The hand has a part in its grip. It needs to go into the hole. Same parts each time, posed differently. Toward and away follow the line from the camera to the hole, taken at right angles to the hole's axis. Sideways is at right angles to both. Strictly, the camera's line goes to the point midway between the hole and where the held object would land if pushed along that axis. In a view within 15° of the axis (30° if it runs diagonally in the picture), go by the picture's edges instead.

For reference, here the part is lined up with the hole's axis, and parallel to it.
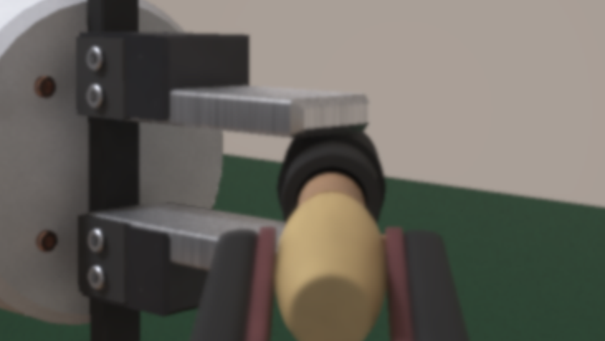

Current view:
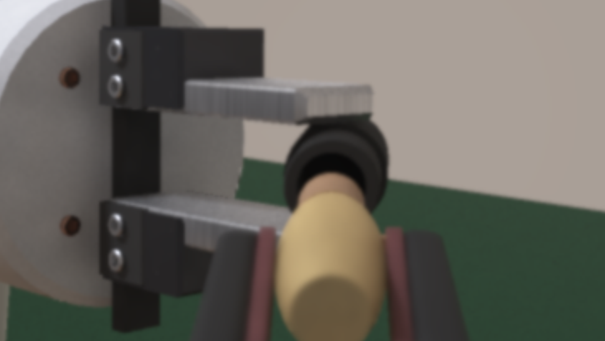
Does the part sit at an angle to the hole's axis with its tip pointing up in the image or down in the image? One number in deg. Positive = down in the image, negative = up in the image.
-1

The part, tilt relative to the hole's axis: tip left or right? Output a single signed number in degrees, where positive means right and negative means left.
-3

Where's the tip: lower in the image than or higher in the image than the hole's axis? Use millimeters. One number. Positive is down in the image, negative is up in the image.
1.7
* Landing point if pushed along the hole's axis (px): [334, 195]
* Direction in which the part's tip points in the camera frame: [-0.06, -0.08, 0.99]

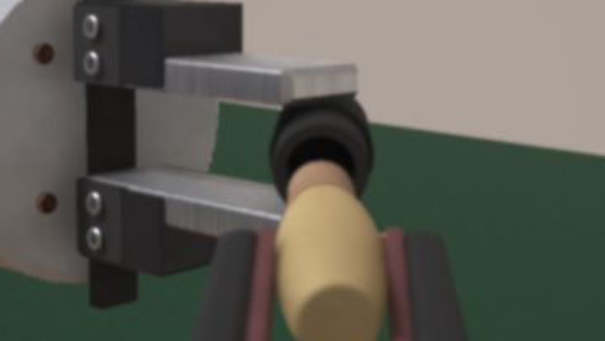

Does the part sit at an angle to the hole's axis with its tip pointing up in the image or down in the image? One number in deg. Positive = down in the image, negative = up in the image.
0

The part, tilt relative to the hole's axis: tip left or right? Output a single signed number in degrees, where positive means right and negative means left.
-2

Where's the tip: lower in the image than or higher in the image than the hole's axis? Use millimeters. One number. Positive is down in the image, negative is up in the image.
2.0
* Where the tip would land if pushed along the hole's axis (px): [321, 181]
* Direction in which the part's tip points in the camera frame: [-0.09, -0.13, 0.99]

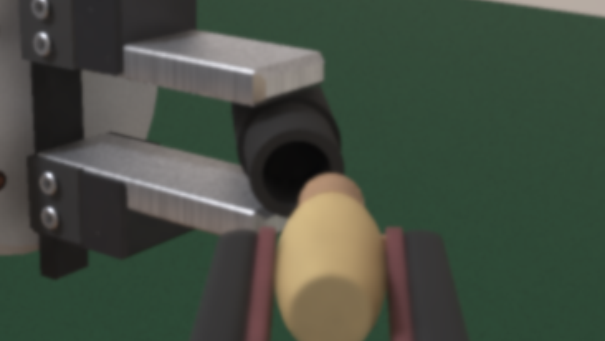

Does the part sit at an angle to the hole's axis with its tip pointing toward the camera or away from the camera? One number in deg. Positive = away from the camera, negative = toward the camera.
12

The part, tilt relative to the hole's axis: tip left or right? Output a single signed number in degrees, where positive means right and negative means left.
3

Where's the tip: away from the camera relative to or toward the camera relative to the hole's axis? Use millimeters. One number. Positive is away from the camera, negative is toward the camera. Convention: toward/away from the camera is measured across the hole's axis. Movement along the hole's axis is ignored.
2.6
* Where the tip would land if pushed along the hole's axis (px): [322, 179]
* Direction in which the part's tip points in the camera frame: [-0.06, -0.08, 0.99]

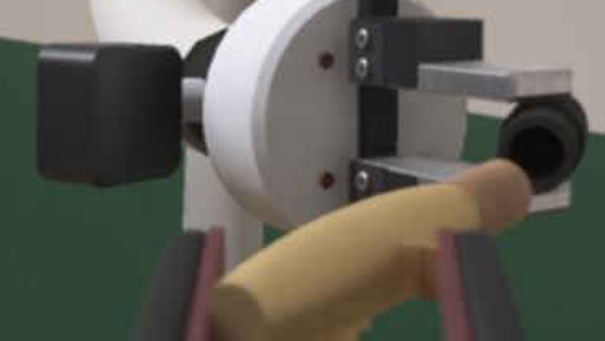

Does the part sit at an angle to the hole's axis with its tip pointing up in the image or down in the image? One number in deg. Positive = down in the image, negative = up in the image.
-2

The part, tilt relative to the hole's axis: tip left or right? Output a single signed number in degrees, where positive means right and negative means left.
18

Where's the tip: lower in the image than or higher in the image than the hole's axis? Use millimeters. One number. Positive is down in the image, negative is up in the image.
-3.9
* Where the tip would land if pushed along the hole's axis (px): [532, 137]
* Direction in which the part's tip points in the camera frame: [0.48, -0.14, 0.87]

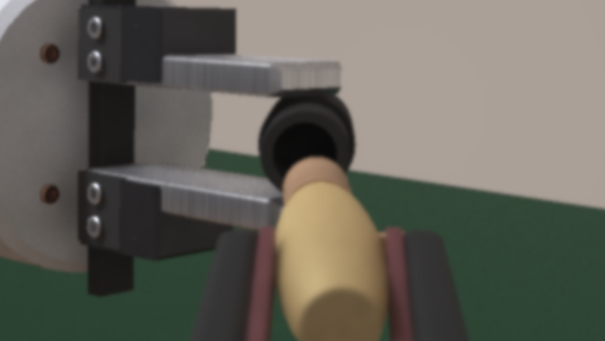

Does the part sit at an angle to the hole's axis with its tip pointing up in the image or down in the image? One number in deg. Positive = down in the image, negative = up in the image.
-3

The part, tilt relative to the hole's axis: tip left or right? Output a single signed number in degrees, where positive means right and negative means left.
-3

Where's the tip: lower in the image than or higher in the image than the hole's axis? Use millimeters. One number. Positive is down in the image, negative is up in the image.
2.6
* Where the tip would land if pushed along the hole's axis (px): [318, 166]
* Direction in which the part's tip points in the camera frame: [-0.11, -0.14, 0.98]

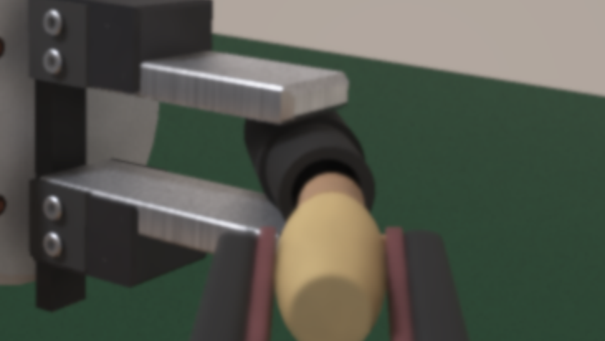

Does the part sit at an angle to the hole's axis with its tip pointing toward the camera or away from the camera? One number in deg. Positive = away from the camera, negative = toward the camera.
11

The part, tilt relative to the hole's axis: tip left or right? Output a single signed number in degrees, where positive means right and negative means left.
5

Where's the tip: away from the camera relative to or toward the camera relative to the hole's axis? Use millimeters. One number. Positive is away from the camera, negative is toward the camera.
0.6
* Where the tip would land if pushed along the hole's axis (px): [326, 197]
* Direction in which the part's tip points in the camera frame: [-0.06, -0.08, 0.99]

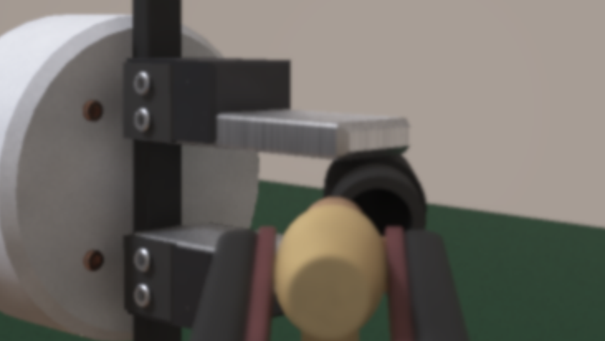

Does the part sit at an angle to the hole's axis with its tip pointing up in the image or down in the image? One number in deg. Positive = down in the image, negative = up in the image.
4

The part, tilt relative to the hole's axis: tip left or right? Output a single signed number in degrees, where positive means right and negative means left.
0

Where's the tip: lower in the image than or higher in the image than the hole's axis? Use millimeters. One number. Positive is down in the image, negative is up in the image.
-0.6
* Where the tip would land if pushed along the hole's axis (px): [334, 220]
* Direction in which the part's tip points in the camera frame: [-0.05, 0.00, 1.00]
